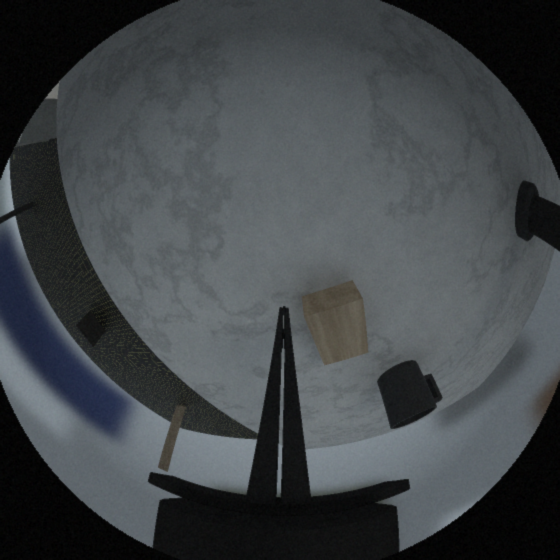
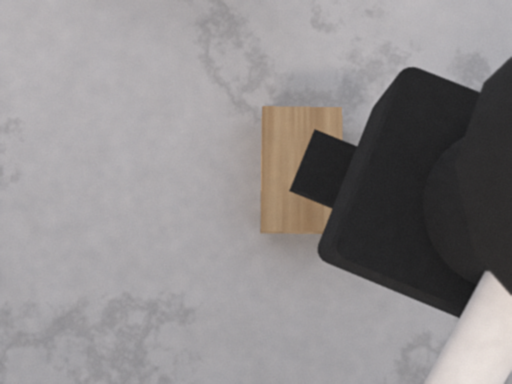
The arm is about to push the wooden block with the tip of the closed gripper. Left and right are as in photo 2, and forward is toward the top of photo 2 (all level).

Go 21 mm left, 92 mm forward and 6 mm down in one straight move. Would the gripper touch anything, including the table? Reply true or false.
true
